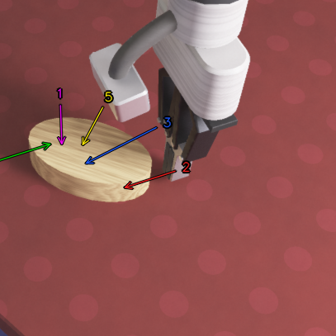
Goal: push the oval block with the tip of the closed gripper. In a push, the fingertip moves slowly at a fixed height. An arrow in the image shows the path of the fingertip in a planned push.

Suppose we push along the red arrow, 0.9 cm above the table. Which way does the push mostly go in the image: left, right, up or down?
left

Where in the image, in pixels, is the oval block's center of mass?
(89, 159)

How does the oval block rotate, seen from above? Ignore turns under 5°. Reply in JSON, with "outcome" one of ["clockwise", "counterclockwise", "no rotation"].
{"outcome": "clockwise"}
